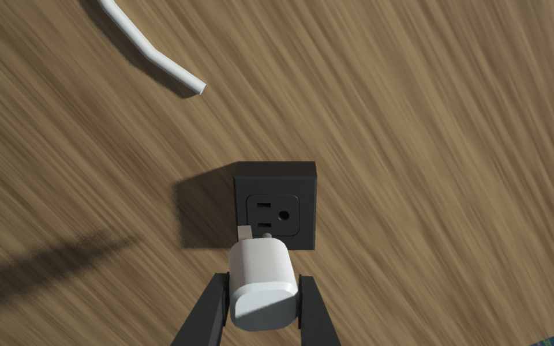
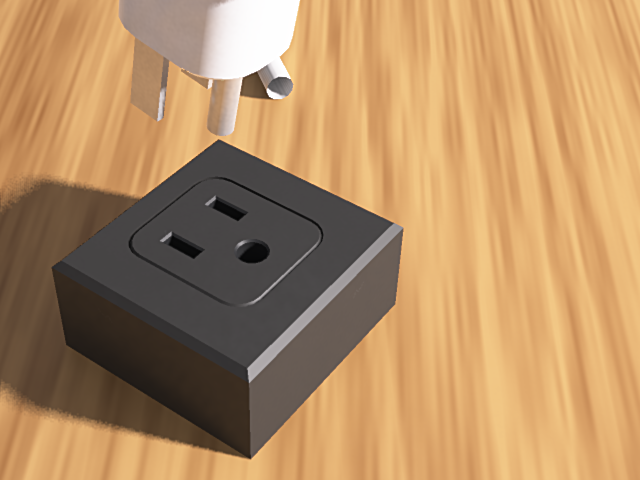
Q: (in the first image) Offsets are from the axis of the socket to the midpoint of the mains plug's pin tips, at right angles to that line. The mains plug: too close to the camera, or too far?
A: Too close
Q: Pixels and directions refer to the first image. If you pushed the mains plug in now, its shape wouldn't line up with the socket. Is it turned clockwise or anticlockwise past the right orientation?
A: It's turned clockwise past it.
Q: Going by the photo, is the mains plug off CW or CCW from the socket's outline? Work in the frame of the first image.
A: It's off 2° CW.
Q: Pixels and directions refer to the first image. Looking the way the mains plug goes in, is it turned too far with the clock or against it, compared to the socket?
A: With it
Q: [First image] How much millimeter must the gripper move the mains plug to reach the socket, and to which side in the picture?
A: 7.9 mm to the right
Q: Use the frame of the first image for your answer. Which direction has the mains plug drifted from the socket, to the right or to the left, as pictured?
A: It has drifted to the left.
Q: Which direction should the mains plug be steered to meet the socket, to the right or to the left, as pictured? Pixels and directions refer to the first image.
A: It should be steered to the right.
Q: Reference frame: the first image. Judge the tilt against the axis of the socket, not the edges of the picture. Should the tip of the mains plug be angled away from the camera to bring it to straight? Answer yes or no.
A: no
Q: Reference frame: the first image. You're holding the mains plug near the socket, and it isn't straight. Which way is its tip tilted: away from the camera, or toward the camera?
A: away
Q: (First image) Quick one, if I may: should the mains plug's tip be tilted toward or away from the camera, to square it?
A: Toward
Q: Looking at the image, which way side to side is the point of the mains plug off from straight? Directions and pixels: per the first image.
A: Left
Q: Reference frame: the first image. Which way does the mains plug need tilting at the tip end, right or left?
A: Right
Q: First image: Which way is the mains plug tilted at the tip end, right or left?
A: Left
